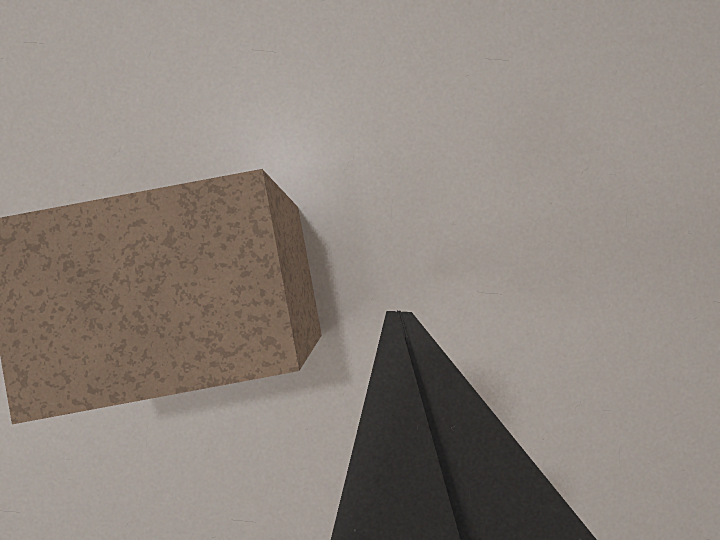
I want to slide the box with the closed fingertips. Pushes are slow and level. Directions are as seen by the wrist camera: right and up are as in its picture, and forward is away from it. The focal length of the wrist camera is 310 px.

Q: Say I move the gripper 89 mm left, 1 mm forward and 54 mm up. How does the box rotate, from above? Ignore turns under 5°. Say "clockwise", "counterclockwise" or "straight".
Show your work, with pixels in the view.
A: The push goes from (397, 321) to (202, 202).
In the view, it goes mostly left.
The center of mass is at (187, 291). Projected to the push's height, it's at (152, 294).
The push's line passes above the center of mass.
Pushing left, above the center of mass, turns it counterclockwise.
Answer: counterclockwise

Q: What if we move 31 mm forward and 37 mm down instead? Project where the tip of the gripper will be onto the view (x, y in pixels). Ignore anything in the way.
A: (391, 378)

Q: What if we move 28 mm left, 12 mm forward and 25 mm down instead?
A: (338, 367)

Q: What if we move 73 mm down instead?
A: (397, 481)

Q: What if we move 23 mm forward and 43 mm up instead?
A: (392, 233)

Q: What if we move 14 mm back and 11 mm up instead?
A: (402, 300)

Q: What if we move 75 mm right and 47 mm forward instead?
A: (512, 308)
